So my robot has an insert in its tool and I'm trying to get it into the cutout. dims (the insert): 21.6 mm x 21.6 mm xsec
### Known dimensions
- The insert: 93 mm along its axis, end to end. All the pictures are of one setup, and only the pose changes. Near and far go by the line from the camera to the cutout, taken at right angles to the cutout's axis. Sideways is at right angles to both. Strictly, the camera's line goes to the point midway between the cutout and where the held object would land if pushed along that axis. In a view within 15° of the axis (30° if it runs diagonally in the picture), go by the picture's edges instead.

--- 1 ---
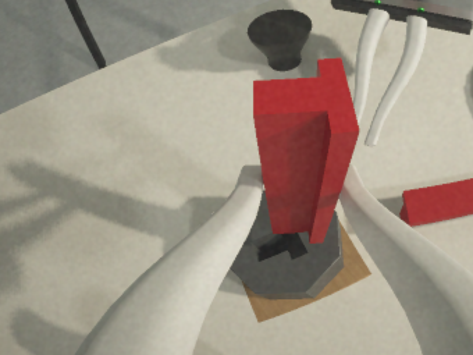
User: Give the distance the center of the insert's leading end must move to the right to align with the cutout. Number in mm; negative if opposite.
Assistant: -13.6
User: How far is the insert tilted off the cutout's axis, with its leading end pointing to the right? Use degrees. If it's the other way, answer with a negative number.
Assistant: -8
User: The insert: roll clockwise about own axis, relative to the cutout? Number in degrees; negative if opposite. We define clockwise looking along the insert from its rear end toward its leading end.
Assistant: 19
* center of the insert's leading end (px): (296, 222)
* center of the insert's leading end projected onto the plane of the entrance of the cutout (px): (303, 235)

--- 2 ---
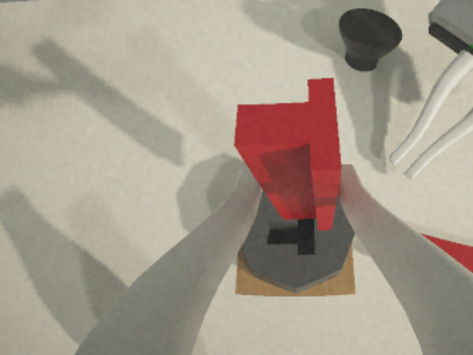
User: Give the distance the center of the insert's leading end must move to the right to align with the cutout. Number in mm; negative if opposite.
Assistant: -6.9
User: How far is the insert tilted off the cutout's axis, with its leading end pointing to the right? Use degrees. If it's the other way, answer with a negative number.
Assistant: 5
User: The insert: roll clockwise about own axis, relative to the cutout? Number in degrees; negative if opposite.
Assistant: 0
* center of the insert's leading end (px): (306, 208)
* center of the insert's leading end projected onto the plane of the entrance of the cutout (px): (304, 224)

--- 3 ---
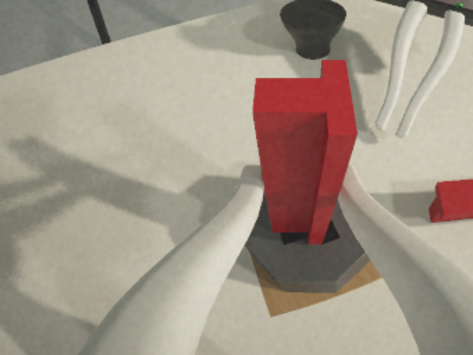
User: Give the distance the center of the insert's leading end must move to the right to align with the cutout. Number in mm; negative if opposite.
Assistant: 3.3
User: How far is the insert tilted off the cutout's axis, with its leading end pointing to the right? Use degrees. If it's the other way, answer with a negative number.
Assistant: -5
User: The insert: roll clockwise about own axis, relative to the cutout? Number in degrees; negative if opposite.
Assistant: 19
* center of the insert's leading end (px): (296, 222)
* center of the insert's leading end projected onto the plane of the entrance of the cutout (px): (297, 224)

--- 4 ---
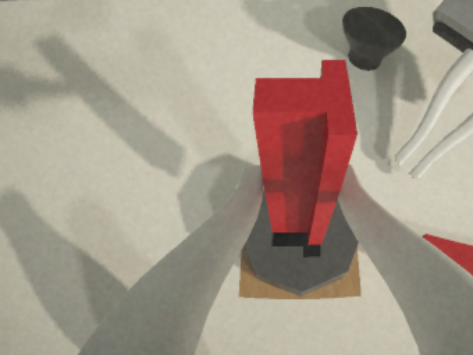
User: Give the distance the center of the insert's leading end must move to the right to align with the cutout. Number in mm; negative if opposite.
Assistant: 0.0
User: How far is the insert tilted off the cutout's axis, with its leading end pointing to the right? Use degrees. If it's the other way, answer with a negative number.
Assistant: 0
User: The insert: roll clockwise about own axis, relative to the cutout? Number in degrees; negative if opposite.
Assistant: 0
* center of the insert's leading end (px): (296, 222)
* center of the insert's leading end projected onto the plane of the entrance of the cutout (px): (296, 235)

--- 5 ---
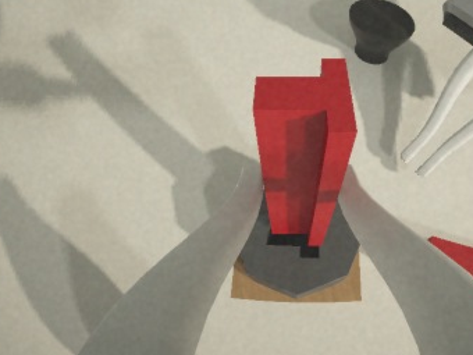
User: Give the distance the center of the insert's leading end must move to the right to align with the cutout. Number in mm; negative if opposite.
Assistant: -1.4
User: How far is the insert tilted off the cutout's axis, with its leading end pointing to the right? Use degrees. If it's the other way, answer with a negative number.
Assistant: 0
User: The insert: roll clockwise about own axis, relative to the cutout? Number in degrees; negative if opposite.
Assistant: -2
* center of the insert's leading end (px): (296, 223)
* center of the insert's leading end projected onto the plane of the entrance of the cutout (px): (296, 229)

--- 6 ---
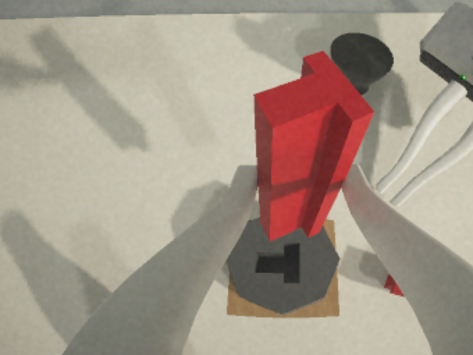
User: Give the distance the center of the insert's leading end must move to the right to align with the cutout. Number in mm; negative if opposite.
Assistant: -5.5
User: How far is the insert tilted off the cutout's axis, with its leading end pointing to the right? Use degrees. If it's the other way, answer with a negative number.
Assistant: -3
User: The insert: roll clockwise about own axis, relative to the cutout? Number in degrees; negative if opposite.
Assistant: -27
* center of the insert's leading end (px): (286, 222)
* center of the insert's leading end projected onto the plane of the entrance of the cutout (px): (287, 244)

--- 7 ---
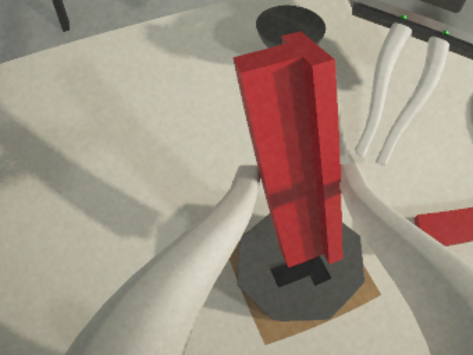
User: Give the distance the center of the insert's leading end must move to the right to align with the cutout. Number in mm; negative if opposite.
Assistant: -4.3
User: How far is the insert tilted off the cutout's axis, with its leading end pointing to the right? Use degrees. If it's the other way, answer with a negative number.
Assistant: 7
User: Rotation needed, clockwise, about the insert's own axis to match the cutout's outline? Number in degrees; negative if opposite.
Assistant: -1
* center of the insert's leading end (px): (308, 249)
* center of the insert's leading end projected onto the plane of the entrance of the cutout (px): (306, 258)

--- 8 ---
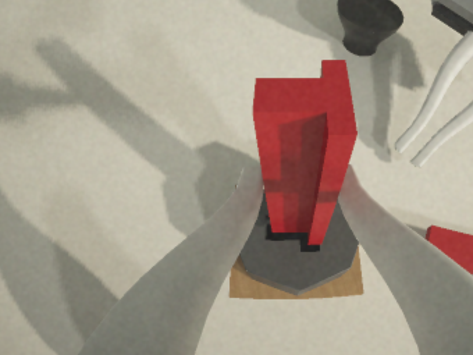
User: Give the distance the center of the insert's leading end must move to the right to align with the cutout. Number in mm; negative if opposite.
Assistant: -1.8
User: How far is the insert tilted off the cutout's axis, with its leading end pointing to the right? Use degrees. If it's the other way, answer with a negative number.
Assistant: 1
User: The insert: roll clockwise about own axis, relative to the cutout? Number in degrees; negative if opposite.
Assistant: 1
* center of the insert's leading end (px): (296, 222)
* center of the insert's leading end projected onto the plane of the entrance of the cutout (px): (296, 225)
